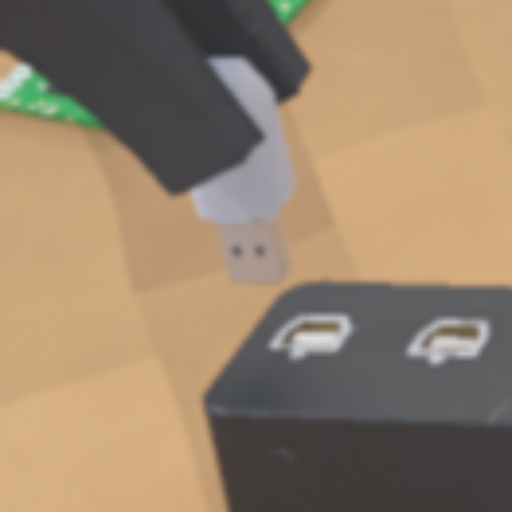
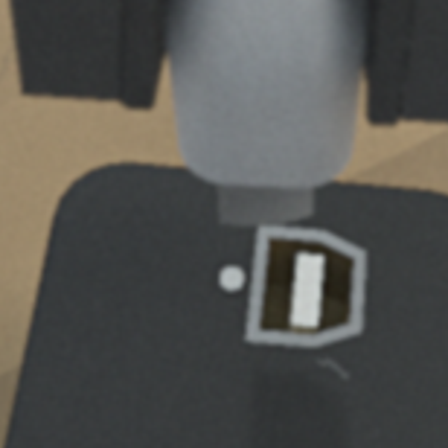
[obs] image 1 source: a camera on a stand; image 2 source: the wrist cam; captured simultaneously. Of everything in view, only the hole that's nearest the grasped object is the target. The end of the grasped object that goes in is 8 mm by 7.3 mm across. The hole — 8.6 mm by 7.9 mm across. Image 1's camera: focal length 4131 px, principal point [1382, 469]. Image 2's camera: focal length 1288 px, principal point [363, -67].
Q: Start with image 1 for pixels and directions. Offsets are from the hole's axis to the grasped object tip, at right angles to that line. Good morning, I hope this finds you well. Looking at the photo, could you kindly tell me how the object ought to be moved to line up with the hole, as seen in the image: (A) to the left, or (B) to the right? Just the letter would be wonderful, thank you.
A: B
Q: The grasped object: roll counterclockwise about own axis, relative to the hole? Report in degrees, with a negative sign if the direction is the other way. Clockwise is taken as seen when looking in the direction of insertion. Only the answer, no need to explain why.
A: 1.8
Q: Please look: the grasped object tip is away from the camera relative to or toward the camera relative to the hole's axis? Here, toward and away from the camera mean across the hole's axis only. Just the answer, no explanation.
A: toward
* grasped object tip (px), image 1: [265, 270]
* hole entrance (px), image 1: [313, 333]
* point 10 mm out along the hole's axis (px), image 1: [301, 275]
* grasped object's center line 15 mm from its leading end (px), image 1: [242, 183]
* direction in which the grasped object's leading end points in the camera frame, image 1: [0.07, 0.83, 0.55]
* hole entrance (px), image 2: [308, 286]
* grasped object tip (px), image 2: [269, 181]
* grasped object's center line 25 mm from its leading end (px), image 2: [268, 13]
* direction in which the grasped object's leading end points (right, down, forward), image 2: [-0.06, 0.60, 0.80]
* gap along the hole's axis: 13.1 mm
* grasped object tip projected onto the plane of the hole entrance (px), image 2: [264, 244]
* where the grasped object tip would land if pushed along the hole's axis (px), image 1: [281, 346]
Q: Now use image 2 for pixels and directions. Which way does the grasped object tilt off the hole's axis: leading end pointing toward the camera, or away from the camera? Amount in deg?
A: toward, 0.9°
